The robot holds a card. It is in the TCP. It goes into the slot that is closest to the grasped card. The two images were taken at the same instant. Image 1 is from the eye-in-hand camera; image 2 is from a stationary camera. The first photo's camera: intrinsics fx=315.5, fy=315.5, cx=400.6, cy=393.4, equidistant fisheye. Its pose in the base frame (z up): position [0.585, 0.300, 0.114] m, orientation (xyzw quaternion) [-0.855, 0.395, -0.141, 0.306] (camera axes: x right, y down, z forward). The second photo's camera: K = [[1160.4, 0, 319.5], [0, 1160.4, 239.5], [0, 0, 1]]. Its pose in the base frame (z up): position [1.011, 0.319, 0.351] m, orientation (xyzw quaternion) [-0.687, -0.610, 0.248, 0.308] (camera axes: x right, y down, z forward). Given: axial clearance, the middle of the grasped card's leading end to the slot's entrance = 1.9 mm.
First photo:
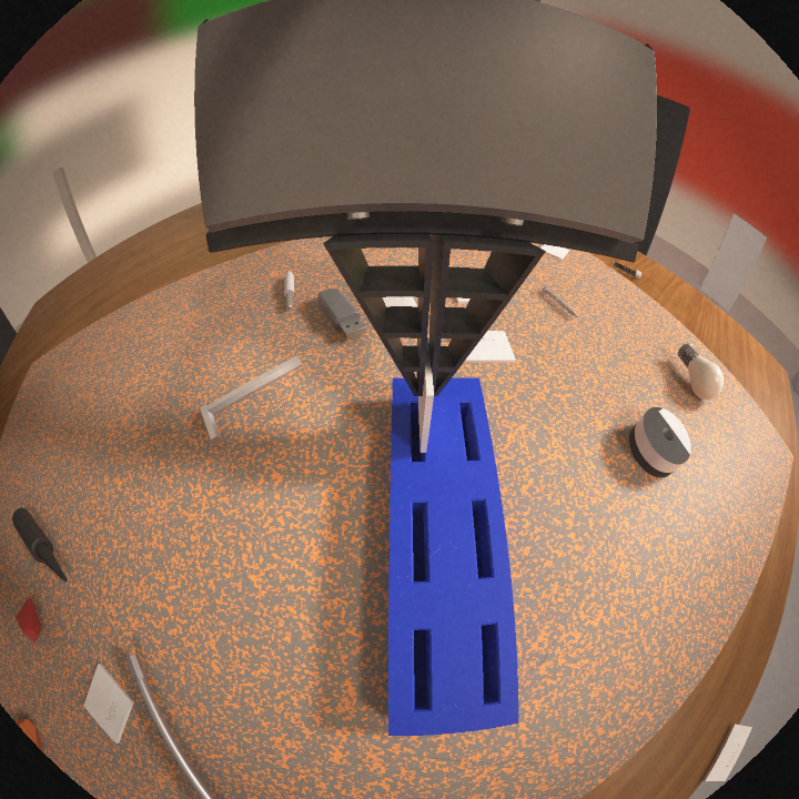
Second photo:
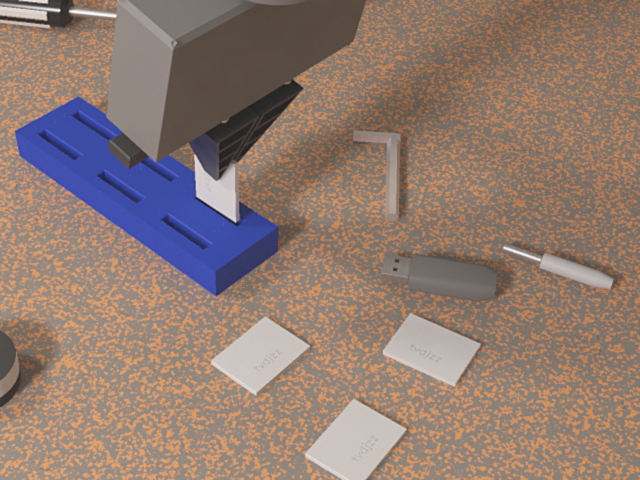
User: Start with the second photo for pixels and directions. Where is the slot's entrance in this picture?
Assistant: (219, 208)

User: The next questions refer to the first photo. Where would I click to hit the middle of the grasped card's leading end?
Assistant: (421, 424)

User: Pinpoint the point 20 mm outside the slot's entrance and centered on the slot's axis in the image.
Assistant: (419, 395)

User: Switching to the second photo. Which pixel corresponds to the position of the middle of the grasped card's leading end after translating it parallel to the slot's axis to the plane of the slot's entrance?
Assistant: (217, 211)

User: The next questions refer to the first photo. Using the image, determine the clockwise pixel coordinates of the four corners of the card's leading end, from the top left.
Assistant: (418, 399), (423, 399), (426, 453), (420, 453)

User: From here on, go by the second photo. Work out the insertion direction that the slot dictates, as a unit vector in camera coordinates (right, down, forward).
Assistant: [-0.04, 0.73, 0.69]

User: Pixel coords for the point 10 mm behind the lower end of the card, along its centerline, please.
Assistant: (217, 190)

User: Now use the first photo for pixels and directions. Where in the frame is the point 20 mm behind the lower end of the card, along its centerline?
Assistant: (425, 389)

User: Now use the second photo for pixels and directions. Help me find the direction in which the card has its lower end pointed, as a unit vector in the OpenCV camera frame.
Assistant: [-0.04, 0.73, 0.69]

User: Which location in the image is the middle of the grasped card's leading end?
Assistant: (217, 208)

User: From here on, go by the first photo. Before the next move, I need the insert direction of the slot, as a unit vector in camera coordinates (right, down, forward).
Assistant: [0.00, 0.63, 0.77]

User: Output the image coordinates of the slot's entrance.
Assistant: (416, 429)

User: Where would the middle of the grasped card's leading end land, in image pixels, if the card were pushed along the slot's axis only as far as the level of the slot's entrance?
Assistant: (421, 427)

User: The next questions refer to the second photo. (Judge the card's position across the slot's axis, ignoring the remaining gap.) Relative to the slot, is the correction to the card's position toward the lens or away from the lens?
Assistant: Away from the lens

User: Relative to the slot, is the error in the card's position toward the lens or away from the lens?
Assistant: Toward the lens

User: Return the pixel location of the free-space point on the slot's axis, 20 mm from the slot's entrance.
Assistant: (218, 173)
